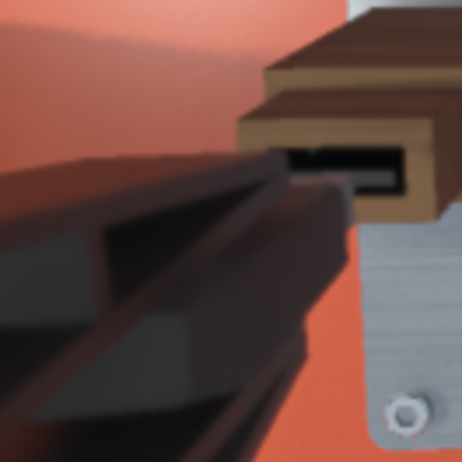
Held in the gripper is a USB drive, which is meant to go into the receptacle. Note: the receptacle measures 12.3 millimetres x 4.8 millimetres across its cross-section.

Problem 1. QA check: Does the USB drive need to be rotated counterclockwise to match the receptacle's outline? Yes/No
No

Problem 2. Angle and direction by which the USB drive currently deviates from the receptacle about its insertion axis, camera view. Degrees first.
2° counterclockwise

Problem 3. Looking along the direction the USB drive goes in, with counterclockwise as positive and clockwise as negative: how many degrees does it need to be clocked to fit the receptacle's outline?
-2°

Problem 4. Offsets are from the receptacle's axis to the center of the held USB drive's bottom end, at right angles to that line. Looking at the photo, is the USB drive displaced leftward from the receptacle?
Yes

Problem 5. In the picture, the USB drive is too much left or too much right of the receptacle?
Too much left

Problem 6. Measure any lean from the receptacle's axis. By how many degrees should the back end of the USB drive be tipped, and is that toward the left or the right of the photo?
7°, toward the left.

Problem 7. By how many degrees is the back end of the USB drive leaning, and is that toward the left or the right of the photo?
7°, toward the right.

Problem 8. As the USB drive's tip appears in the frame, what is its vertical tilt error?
Tip tilted down
